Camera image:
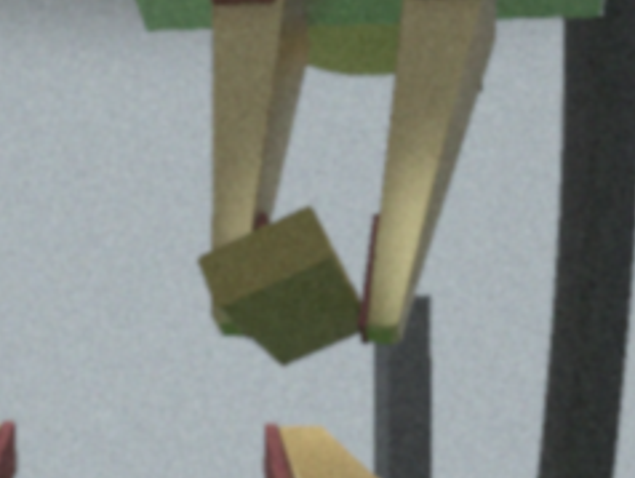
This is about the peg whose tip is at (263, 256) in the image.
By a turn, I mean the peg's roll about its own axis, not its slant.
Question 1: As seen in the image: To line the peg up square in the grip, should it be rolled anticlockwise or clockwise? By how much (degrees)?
Clockwise, 27°
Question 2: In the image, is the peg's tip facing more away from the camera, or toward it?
Toward
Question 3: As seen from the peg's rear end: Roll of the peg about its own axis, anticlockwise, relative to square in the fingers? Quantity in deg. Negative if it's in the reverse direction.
-27
